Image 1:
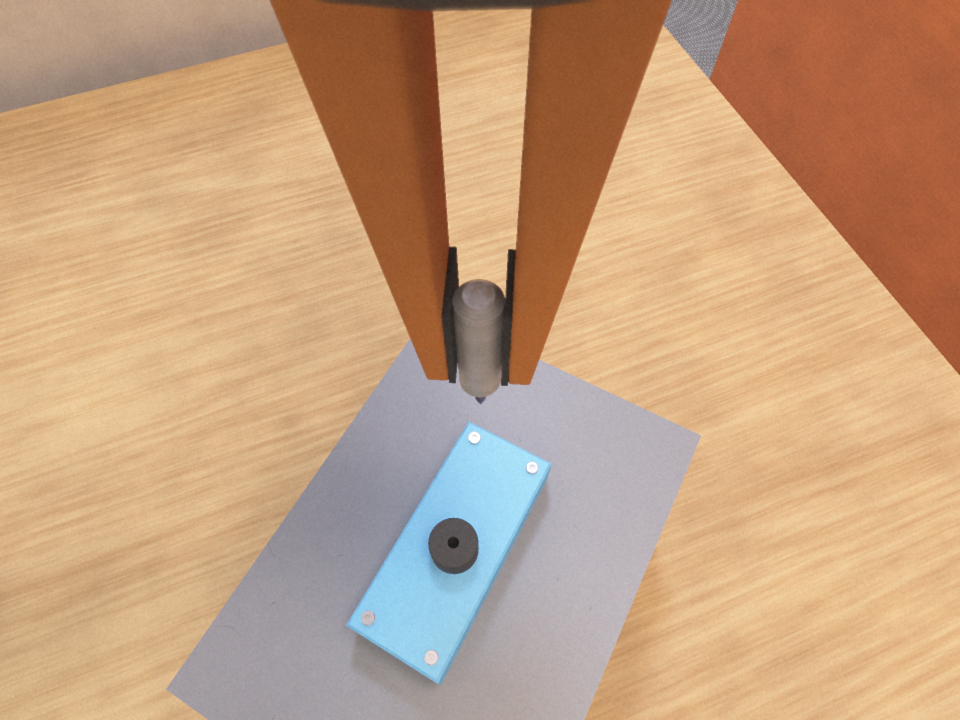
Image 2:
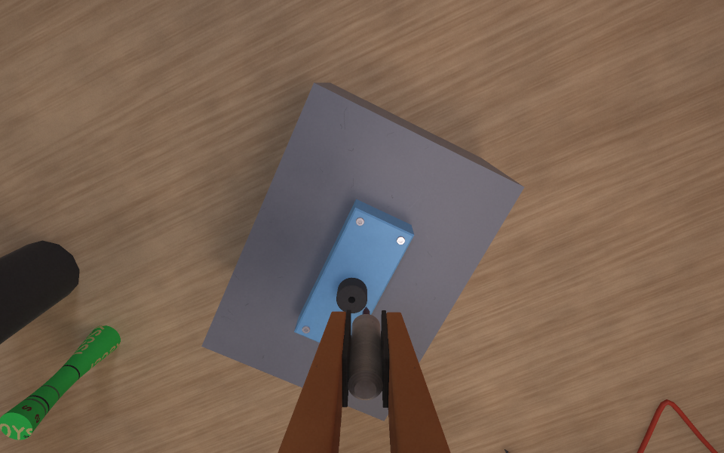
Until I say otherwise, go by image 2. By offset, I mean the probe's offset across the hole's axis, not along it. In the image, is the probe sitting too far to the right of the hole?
Yes
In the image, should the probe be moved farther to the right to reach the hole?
No
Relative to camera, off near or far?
Near
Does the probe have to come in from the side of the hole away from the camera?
No
